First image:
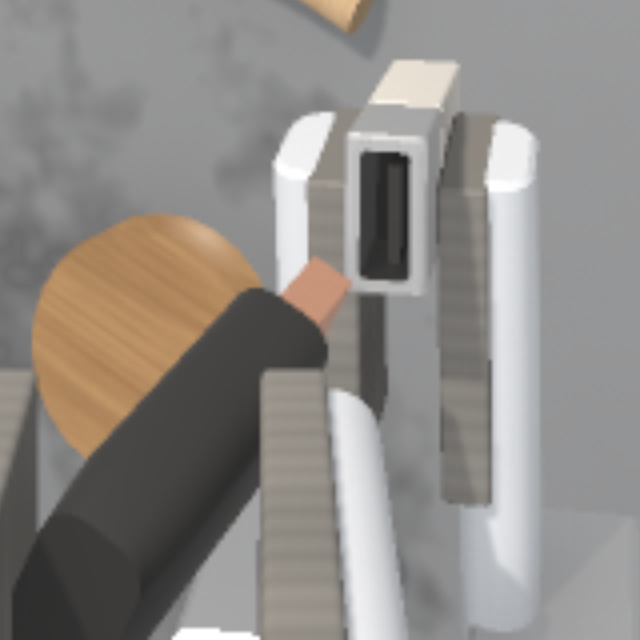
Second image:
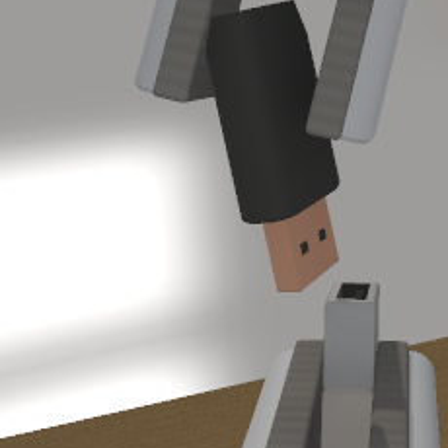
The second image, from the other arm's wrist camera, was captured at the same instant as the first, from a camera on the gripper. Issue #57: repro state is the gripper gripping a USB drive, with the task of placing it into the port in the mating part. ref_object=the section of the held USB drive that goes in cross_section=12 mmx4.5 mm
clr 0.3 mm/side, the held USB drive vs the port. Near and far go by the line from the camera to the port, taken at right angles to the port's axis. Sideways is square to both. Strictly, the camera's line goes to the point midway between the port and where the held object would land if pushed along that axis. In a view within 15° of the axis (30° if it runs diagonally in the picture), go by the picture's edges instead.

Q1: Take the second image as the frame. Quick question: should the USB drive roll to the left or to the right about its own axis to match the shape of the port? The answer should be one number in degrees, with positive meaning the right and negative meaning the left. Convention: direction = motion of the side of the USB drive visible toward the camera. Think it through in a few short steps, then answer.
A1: Across its leading end, its midline runs from x=298, y=276 to x=321, y=275
Matched to the port, that would run from x=295, y=279 to x=323, y=273
So it's rolled about 27° to the left
Answer: 27
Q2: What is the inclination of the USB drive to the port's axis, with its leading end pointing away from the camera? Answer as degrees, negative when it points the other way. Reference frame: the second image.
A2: 8
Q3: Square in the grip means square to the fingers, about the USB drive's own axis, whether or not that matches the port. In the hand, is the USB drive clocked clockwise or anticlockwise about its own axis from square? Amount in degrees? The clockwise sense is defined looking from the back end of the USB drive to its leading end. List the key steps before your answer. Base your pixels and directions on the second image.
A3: Across its leading end, its midline runs from x=298, y=276 to x=321, y=275
Square in the fingers, that would run from x=296, y=279 to x=323, y=273
So it's rolled about 24° clockwise
Answer: 24 degrees clockwise
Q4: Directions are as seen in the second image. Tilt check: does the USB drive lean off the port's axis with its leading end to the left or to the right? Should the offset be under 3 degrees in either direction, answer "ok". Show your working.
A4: Leading end at x=309, y=276
30 mm back along its center line: x=269, y=94
If it were straight, that would be at x=315, y=88
The difference has a component of 44.6 px to the left
At about 6.14 px/mm, that's 44.6 / 6.14 = 7.3 mm
Its back end leans asin(7.3 / 30) = 14° that way, so its leading end points to the right
Answer: Right
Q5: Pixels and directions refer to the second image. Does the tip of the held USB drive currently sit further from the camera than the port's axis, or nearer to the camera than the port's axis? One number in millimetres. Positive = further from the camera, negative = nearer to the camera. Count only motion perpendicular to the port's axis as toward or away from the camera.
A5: -8.1
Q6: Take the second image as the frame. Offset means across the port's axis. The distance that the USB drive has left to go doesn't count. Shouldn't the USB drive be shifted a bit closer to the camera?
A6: No
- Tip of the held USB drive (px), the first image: x=310, y=314
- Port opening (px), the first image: x=384, y=216
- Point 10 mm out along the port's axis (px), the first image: x=369, y=248
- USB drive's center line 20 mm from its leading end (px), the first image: x=216, y=429
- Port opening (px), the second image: x=353, y=291
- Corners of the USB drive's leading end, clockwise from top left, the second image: x=276, y=293, x=317, y=261, x=340, y=260, x=300, y=292
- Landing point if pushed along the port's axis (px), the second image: x=308, y=302
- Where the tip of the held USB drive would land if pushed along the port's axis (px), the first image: x=318, y=300
